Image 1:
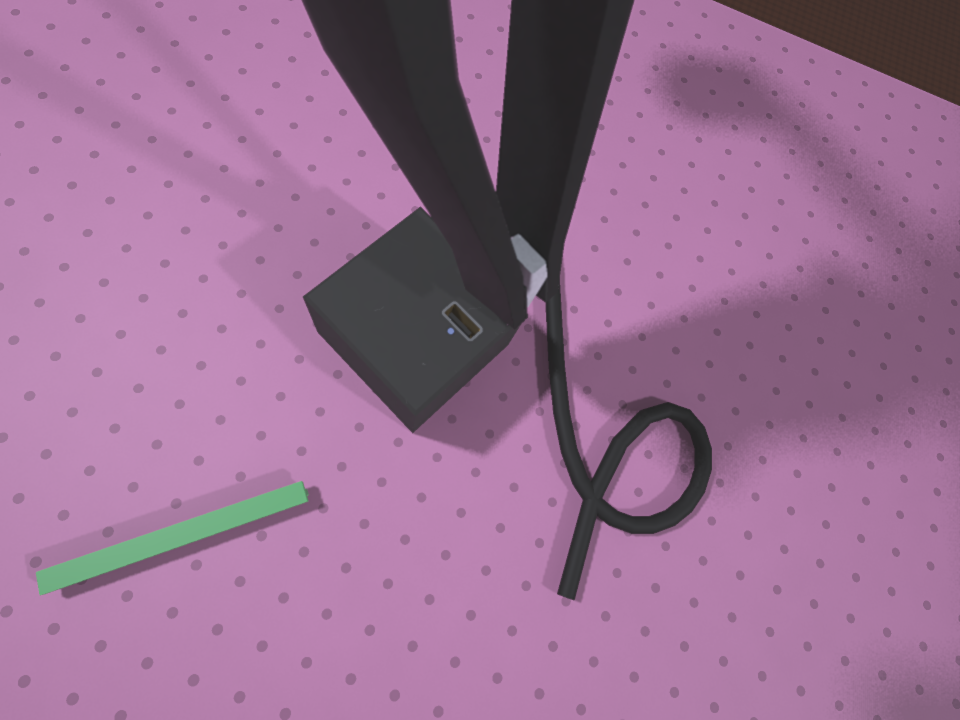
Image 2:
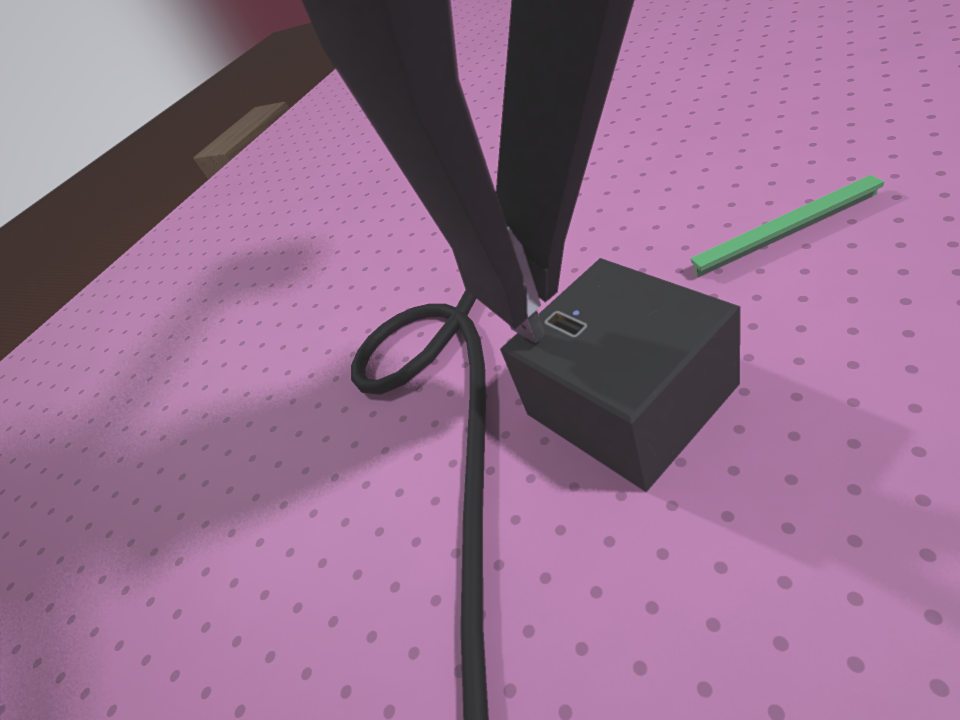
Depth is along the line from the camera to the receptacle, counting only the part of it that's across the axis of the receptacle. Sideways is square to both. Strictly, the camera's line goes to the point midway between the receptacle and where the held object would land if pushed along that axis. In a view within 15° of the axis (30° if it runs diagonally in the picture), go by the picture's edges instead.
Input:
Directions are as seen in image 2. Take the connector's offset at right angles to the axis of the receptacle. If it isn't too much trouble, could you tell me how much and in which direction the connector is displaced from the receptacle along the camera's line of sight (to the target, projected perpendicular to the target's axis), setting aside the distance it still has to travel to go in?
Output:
1.6 mm toward the camera
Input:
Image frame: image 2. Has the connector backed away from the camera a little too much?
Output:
No
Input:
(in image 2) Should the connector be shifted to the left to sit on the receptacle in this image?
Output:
No
